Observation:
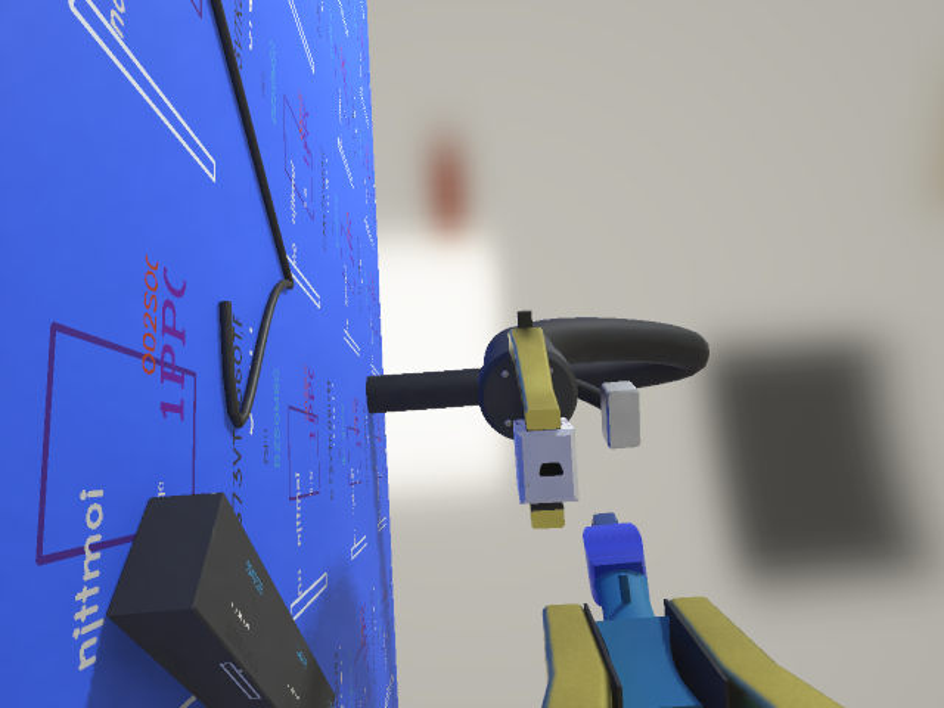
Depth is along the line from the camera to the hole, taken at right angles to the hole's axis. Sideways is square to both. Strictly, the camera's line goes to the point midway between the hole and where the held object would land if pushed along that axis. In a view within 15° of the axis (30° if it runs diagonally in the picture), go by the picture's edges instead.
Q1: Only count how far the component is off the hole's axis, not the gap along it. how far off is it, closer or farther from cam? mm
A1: farther, 8.2 mm
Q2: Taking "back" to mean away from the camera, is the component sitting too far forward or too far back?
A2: too far back
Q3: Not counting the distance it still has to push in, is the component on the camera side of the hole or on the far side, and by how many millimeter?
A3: On the far side, 8.2 mm.
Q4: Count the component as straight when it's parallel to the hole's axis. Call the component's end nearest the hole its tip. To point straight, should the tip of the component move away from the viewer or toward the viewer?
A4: away
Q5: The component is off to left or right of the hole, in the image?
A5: Right
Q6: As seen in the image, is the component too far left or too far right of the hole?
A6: Too far right
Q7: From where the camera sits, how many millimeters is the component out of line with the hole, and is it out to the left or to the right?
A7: 9.5 mm, to the right
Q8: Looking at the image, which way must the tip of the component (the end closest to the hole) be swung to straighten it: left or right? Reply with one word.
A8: left
